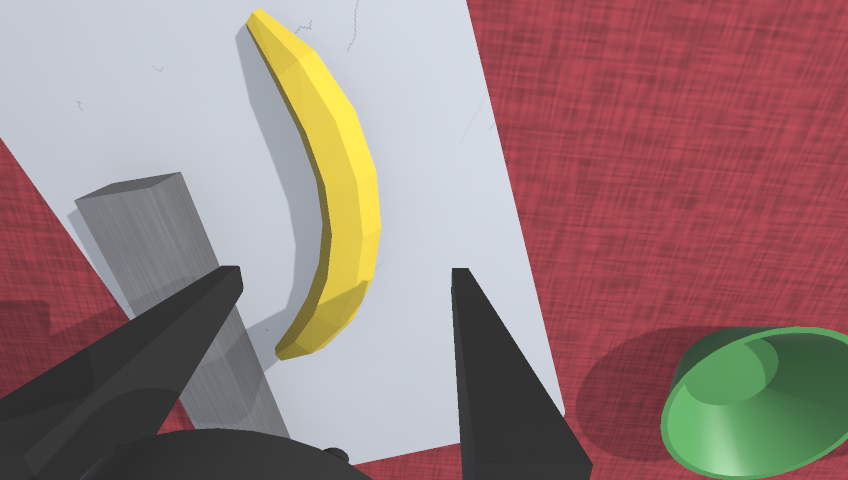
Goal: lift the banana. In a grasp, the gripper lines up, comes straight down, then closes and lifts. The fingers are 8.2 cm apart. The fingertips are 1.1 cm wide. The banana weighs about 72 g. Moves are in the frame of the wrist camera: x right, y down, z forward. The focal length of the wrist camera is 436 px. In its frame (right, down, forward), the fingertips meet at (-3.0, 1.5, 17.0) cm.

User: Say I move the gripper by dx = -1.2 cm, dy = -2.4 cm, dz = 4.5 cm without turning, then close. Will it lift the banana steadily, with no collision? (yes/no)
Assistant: yes

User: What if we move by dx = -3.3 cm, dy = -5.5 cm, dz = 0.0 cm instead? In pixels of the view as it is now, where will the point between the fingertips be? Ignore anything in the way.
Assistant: (261, 138)
